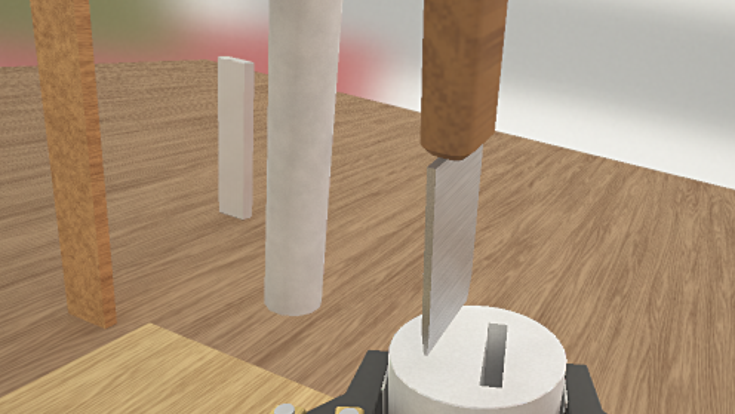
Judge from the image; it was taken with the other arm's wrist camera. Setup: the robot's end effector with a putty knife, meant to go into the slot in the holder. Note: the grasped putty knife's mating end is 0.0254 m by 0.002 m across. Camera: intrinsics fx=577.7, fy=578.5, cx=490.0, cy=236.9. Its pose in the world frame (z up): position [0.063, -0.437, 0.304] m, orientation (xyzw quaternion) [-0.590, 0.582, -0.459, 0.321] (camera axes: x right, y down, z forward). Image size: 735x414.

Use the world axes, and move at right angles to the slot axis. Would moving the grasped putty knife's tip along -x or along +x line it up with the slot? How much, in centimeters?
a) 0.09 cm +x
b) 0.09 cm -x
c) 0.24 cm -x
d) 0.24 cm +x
c

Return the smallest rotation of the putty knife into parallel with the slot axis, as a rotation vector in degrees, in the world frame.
[0, 10, -1]

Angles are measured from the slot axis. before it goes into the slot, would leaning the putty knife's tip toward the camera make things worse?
no

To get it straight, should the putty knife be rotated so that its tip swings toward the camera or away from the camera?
Toward the camera

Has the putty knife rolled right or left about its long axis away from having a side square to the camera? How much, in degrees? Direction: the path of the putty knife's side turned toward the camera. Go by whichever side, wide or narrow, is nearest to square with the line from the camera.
left, 23 degrees

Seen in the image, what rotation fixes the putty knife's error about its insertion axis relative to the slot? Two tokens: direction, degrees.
anticlockwise 16

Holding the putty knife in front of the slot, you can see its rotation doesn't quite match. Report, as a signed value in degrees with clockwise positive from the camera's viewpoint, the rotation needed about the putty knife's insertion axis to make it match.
-16 degrees

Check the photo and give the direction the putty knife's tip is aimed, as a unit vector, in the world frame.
[0.17, -0.09, -0.98]

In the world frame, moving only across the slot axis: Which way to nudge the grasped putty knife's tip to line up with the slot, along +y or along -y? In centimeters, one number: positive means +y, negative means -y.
-1.27

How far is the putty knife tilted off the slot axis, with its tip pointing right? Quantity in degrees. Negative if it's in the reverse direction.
-1

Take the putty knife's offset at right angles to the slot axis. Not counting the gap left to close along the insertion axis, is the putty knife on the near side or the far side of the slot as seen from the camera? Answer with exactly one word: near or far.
far
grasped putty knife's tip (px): (446, 325)
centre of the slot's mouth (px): (494, 352)
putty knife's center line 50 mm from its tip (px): (458, 147)
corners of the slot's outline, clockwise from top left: (488, 322), (507, 324), (502, 388), (479, 385)
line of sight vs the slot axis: 56 degrees
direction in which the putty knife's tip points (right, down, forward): [-0.09, 0.84, 0.54]
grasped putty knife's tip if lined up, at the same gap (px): (496, 331)
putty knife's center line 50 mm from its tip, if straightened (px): (456, 135)
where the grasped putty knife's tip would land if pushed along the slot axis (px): (445, 347)
